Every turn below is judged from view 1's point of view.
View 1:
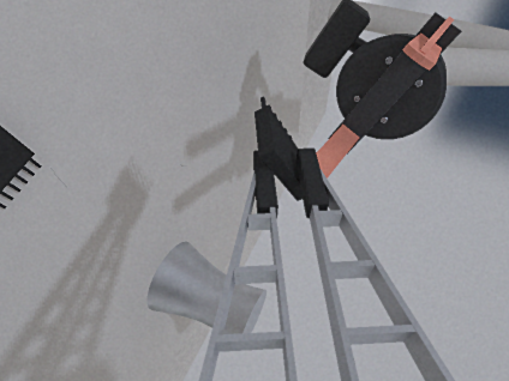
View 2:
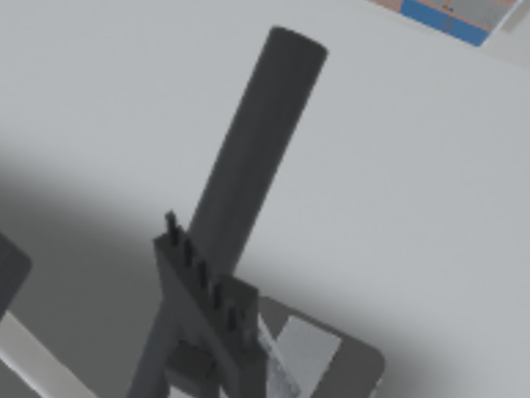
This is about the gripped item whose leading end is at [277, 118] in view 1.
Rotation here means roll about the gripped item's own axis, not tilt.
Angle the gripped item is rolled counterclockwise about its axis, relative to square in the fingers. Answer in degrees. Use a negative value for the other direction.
30.2
